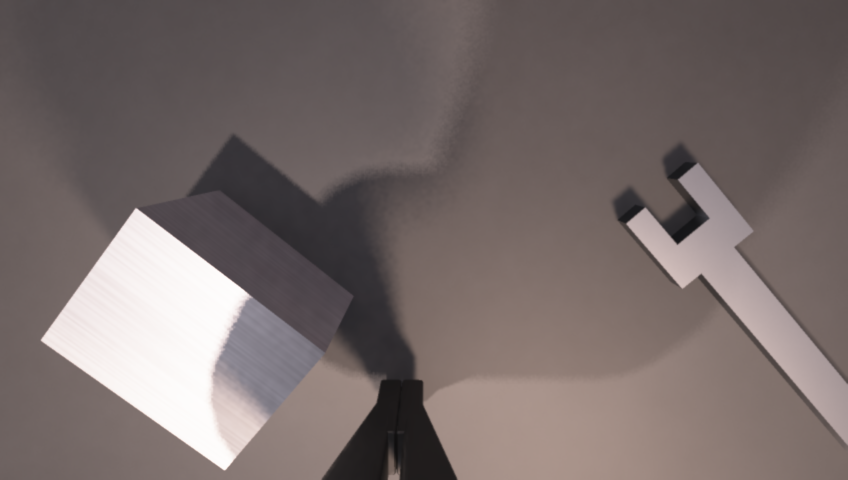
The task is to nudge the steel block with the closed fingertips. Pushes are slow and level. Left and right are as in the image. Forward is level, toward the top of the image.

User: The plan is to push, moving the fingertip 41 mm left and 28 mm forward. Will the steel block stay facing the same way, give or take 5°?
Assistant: Yes

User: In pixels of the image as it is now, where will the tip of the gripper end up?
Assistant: (290, 328)

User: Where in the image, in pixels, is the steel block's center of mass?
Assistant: (221, 314)
